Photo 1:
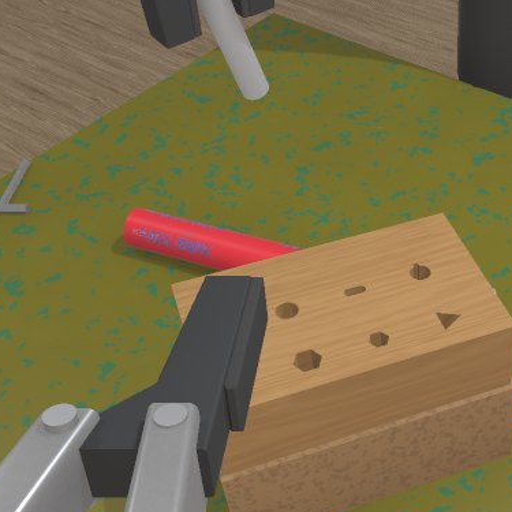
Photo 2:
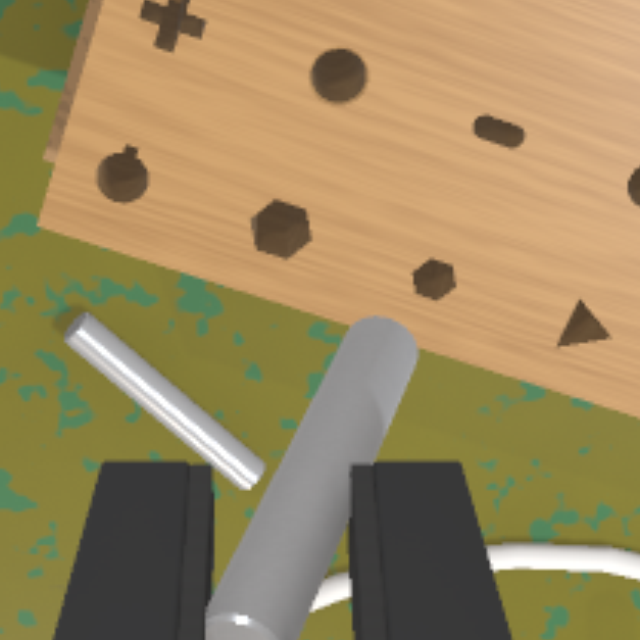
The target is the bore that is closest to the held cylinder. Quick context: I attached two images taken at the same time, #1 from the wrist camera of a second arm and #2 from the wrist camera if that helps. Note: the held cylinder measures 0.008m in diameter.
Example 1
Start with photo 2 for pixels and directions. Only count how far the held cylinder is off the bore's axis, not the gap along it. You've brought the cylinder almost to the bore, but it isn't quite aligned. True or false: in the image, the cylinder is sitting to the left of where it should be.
False

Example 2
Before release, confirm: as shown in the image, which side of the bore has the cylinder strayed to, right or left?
Right

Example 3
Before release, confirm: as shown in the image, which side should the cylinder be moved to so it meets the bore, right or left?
Left

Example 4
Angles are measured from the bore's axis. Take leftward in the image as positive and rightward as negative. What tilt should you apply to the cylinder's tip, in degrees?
16°

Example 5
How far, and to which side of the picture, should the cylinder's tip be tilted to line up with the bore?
16° to the left
